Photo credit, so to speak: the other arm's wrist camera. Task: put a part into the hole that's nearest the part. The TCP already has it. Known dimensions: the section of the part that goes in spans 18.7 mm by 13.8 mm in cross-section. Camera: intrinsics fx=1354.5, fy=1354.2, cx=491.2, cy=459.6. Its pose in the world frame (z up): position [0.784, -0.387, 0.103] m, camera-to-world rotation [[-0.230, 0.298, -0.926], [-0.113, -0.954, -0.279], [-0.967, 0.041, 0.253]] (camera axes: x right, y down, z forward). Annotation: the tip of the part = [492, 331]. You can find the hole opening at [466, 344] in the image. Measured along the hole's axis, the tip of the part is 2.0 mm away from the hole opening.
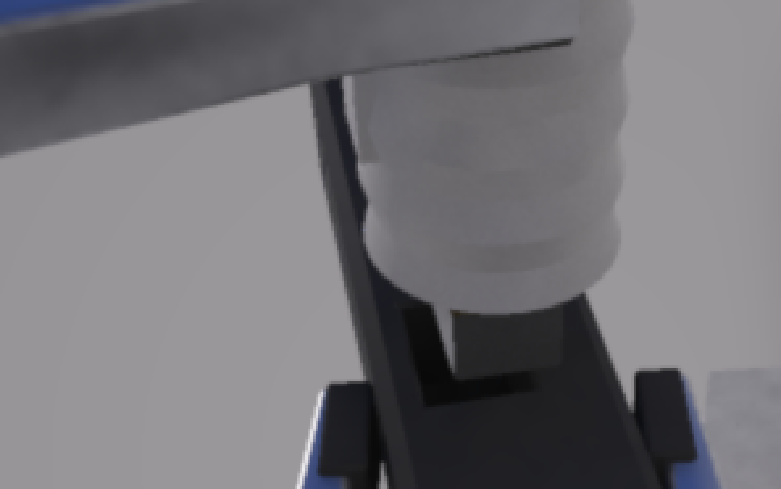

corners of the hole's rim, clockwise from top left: [400, 305], [503, 289], [535, 386], [425, 404]
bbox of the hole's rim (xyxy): [400, 289, 535, 404]
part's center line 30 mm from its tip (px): [490, 126]
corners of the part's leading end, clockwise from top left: [432, 298], [526, 285], [557, 366], [456, 380]
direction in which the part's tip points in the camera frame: [0.01, 0.73, 0.69]
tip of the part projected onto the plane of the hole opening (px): [493, 342]
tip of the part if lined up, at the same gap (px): [465, 333]
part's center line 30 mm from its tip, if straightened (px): [489, 139]

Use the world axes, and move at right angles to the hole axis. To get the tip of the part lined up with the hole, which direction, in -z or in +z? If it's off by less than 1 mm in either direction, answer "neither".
+z

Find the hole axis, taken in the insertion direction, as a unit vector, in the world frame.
[-0.50, -0.84, 0.20]

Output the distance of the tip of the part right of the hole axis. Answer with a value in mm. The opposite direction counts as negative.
3.6

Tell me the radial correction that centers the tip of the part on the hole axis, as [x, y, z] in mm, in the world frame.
[1.1, 0.1, 3.4]

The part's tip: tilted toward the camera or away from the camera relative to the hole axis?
toward

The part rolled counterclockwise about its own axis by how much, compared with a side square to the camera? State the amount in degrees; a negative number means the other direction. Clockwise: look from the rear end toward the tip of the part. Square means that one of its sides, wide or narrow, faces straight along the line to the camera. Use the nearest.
11

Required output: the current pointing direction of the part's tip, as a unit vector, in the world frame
[-0.42, -0.89, 0.19]
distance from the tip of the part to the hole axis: 3.6 mm
